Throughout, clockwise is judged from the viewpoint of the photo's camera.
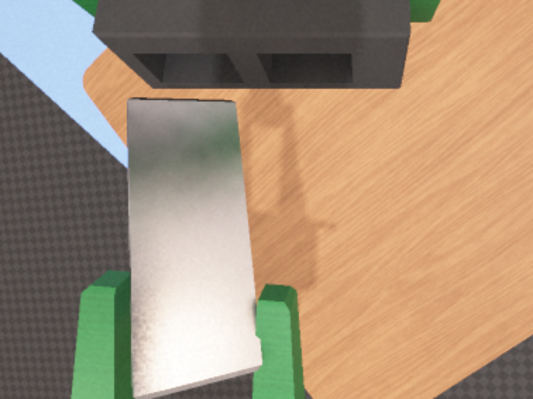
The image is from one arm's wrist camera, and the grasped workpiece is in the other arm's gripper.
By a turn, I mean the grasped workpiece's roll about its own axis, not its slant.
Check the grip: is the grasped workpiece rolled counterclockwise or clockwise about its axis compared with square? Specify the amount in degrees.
clockwise, 26 deg
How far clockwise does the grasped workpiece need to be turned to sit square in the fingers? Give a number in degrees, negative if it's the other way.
-26
